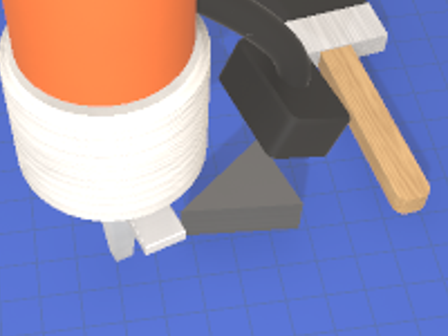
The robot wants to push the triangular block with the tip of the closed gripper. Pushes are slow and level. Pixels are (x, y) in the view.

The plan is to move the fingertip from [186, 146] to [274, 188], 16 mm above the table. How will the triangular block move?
It slides, and turns clockwise by about 45° (seen from above).
